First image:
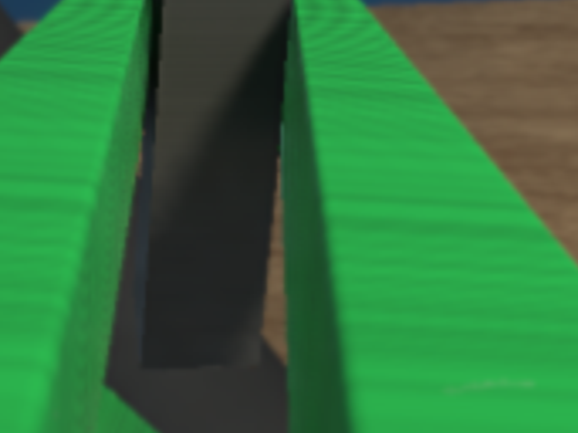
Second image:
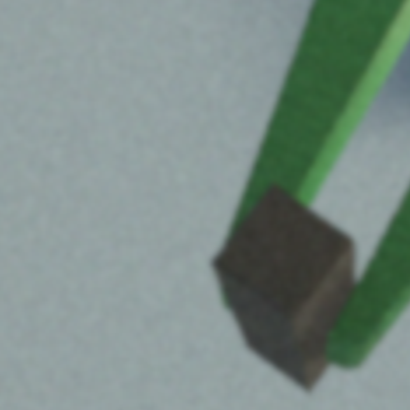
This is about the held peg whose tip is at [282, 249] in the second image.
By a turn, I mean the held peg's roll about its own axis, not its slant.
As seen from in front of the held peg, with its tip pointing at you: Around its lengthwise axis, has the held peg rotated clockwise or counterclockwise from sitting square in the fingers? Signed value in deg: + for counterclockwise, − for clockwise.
-8
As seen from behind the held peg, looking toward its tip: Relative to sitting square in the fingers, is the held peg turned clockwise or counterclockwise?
Counterclockwise
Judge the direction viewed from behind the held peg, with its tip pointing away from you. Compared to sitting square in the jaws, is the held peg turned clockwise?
No
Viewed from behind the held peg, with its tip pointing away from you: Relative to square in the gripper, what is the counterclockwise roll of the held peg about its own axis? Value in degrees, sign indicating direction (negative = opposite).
8
